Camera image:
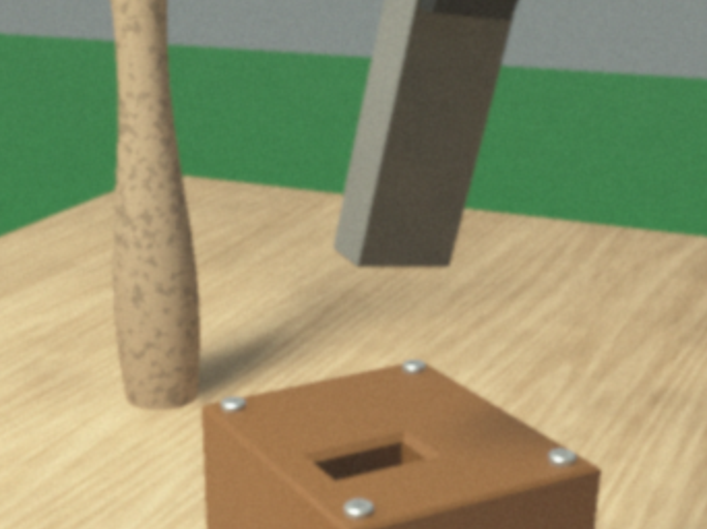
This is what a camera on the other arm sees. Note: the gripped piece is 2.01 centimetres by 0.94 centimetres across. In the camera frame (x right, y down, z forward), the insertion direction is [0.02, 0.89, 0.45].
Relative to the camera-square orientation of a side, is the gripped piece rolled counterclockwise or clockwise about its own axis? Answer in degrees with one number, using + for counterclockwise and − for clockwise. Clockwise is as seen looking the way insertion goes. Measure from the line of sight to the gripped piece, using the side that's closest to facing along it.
35
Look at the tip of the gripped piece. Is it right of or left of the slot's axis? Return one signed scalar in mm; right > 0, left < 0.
2.9
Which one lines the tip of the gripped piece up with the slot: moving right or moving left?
left
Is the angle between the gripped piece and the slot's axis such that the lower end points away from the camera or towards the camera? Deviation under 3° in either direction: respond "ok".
ok
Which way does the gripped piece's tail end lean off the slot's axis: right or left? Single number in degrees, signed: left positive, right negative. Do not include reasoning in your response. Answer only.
-11
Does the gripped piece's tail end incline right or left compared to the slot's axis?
right
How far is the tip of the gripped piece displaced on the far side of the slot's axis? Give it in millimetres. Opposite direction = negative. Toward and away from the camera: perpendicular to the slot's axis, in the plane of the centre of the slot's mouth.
-4.9
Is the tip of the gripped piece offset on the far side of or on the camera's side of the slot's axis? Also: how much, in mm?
camera's side, 4.9 mm
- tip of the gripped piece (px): x=391, y=259
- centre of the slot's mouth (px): x=371, y=454
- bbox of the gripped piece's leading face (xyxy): [335, 250, 446, 268]
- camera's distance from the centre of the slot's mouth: 26.7 cm
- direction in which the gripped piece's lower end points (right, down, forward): [-0.17, 0.86, 0.48]
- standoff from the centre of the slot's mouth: 42.8 mm
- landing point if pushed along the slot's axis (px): x=385, y=465
